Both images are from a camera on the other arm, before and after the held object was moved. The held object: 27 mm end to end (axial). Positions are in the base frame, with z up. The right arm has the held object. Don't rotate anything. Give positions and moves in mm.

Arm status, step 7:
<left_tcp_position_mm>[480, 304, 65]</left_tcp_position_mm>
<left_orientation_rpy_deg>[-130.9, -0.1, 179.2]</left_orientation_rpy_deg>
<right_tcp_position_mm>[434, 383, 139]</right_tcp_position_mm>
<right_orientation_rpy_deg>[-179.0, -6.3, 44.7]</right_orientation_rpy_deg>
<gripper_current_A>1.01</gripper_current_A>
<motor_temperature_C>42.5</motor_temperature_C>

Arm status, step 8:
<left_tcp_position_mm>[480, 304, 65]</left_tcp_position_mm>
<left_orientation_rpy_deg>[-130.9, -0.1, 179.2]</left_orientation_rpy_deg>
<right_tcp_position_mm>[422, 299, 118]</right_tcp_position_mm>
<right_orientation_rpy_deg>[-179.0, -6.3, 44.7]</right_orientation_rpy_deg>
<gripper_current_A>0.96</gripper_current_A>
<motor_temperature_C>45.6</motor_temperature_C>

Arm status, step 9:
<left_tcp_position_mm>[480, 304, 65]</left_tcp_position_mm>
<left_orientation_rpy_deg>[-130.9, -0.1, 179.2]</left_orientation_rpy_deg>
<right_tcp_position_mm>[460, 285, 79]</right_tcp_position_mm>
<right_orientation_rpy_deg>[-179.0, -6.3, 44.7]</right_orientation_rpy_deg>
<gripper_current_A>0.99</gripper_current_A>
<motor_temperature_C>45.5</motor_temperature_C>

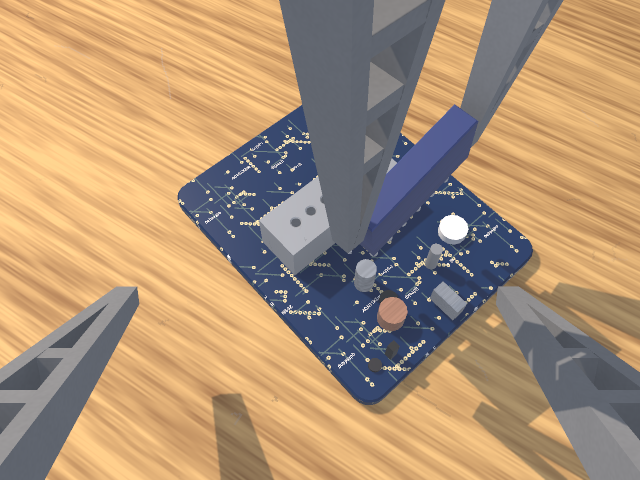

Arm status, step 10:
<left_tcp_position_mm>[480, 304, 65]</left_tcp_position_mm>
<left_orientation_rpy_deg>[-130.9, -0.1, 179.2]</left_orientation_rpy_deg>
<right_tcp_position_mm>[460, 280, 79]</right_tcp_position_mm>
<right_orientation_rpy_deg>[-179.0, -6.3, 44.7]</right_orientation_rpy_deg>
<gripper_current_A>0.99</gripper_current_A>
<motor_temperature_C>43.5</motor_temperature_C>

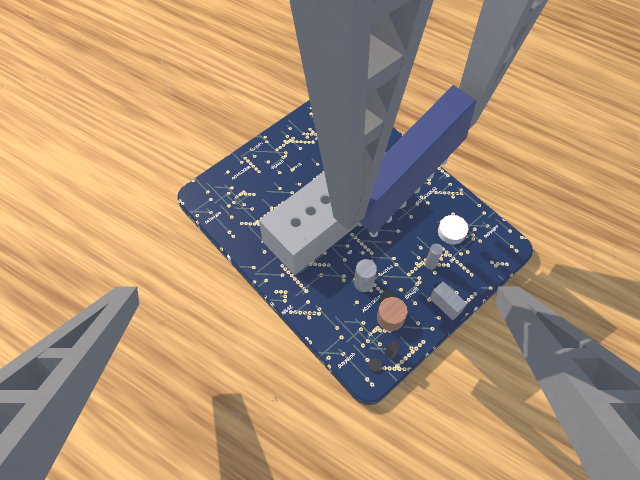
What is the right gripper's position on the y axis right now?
280
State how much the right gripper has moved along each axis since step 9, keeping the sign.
[0, -5, 0]
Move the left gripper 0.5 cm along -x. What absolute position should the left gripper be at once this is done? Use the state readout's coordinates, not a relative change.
[475, 304, 65]
